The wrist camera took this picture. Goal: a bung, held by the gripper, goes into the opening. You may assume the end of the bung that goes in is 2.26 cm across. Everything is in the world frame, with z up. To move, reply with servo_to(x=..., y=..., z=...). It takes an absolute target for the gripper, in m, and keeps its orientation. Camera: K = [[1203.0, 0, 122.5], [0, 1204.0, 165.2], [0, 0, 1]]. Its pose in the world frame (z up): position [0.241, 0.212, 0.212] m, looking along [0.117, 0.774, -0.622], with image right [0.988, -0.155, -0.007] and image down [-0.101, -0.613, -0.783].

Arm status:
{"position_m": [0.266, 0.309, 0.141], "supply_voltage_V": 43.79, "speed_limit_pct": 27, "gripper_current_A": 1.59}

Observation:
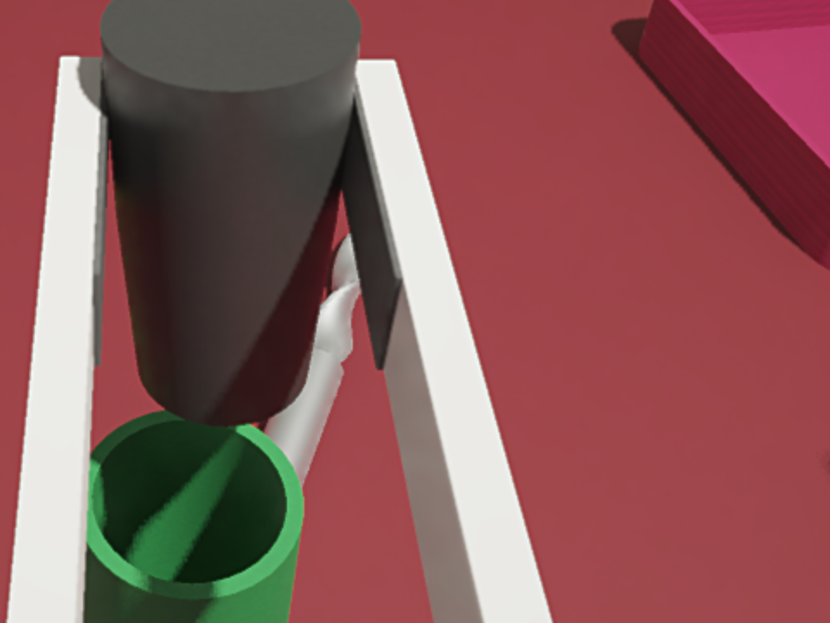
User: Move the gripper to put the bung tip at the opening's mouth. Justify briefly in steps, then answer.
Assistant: Now at [0.266, 0.309, 0.141]
Move by [-0.004, -0.005, -0.018]
x: 0.266 - 0.004 = 0.262
y: 0.309 - 0.005 = 0.304
z: 0.141 - 0.018 = 0.123
Answer: servo_to(x=0.262, y=0.304, z=0.123)
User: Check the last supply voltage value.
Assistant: 43.79 V
